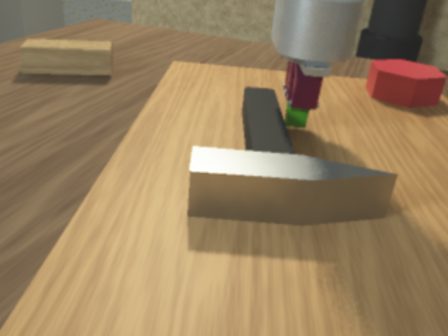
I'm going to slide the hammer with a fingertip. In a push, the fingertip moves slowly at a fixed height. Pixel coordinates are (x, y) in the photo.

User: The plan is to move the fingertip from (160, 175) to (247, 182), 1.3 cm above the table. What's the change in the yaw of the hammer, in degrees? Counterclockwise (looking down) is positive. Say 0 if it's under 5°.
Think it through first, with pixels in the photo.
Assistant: In the photo, it goes mostly right.
The center of mass is at (269, 181).
The push's line passes through the center of mass.
Pushing right, through the center of mass, slides it with almost no turn.
Answer: 0
